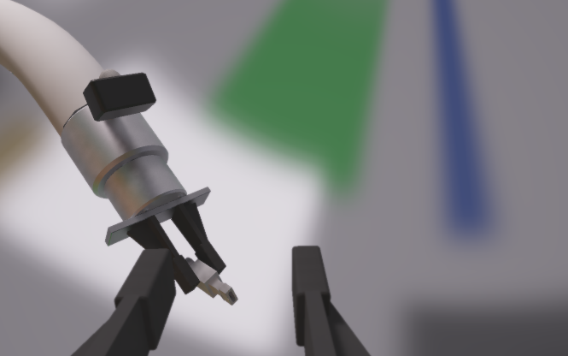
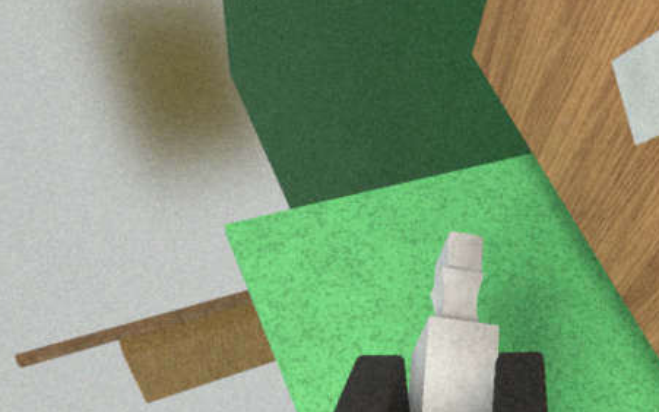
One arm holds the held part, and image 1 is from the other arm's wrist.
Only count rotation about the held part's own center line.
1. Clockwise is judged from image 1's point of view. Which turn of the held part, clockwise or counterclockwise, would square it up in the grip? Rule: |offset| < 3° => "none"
clockwise

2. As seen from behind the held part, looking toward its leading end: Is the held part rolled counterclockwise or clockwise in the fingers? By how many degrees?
clockwise, 18°

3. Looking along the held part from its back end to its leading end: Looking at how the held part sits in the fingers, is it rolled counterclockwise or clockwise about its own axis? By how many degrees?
clockwise, 18°

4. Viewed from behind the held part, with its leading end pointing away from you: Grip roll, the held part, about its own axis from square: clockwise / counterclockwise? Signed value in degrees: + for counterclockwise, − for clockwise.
-18

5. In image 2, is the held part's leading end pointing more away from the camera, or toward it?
away
